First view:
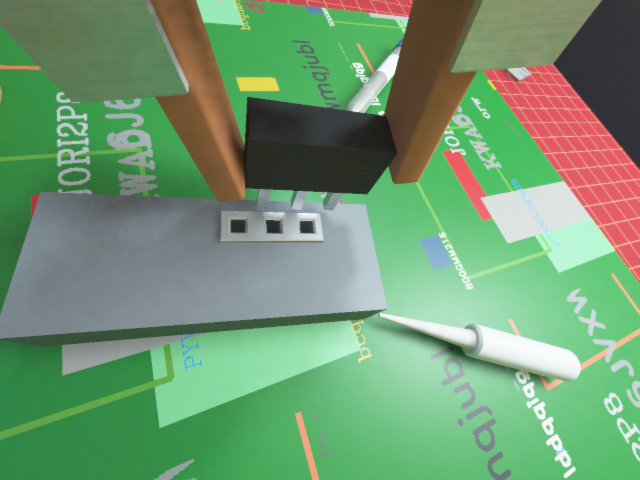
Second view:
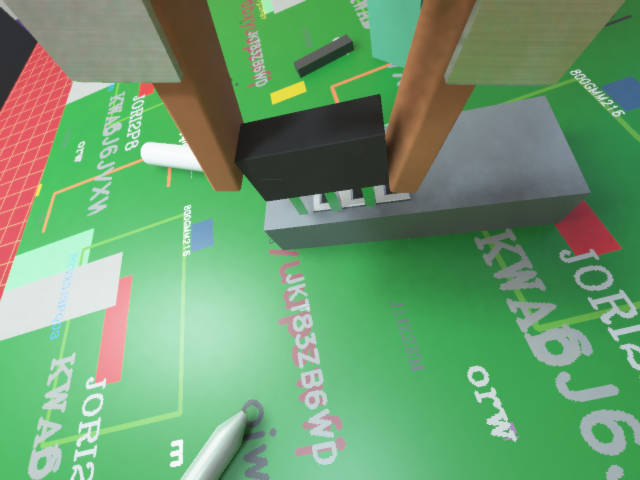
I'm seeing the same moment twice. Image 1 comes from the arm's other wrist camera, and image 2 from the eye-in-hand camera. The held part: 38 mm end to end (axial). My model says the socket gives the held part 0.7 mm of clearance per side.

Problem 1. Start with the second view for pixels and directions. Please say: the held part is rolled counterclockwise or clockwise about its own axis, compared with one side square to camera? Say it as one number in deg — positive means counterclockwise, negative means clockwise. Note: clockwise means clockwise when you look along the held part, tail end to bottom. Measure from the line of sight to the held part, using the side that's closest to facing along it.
-18
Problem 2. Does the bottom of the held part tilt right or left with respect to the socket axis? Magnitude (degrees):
0°
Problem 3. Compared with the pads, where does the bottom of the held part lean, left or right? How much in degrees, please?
right, 15°
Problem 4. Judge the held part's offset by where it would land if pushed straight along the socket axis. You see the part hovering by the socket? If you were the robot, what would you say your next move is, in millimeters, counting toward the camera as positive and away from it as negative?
-5.0 mm
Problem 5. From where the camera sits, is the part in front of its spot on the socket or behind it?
in front
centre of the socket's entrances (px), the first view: (273, 225)
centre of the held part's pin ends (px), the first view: (296, 204)
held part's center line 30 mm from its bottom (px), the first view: (317, 146)
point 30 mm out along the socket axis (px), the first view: (288, 172)
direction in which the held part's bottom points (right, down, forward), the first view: [-0.26, 0.42, 0.87]
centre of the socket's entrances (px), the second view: (359, 191)
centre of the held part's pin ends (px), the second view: (336, 206)
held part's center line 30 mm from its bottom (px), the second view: (313, 149)
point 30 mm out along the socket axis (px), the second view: (344, 132)
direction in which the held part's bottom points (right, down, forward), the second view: [0.26, 0.42, 0.87]
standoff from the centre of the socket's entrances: 3.0 mm
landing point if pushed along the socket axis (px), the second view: (338, 210)
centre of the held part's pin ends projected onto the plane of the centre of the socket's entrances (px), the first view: (294, 209)
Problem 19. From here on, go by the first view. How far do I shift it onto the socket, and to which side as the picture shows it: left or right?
5.2 mm to the left
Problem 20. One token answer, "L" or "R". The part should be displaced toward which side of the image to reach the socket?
L
